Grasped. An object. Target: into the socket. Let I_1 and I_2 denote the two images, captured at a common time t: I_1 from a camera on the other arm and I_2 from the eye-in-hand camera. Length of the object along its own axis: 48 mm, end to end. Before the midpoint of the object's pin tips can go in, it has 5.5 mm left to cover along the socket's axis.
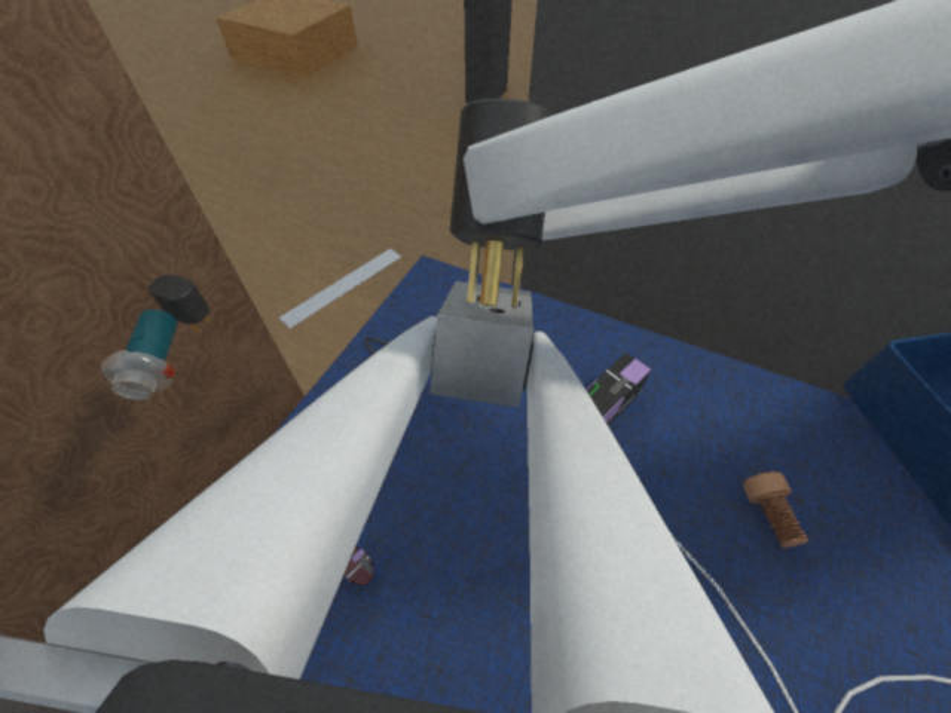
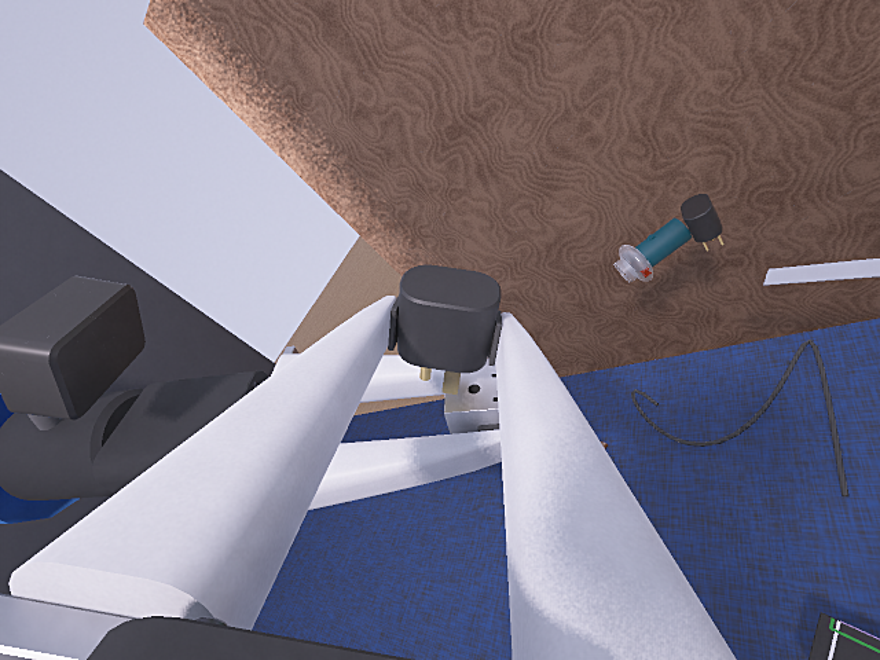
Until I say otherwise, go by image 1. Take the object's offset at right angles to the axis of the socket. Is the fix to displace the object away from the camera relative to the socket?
Yes
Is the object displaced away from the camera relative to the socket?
No
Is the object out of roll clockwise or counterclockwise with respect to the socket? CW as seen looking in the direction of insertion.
Clockwise
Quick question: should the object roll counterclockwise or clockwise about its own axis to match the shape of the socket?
Counterclockwise
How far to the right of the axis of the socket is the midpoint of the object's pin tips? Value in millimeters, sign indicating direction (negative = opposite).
-2.2
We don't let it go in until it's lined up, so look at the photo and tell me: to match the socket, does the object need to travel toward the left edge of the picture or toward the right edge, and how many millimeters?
Toward the right edge, 2.2 mm
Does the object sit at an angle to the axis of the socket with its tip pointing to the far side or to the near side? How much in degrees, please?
Near side, 16°
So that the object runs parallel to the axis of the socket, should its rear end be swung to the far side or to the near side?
Near side
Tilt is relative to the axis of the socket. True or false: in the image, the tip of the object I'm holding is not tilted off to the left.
True
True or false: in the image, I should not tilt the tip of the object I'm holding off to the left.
False
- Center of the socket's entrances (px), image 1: [498, 305]
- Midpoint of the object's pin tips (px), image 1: [490, 305]
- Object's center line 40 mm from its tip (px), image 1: [506, 156]
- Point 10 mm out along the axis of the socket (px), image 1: [502, 274]
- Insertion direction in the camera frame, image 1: [-0.12, 0.91, 0.40]
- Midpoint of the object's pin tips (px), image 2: [438, 379]
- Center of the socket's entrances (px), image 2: [488, 387]
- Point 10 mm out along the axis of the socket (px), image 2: [485, 371]
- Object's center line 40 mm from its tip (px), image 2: [448, 303]
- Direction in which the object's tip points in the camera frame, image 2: [-0.09, 0.75, 0.65]
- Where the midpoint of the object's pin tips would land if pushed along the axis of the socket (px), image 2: [441, 388]
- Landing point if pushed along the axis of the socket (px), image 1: [487, 324]
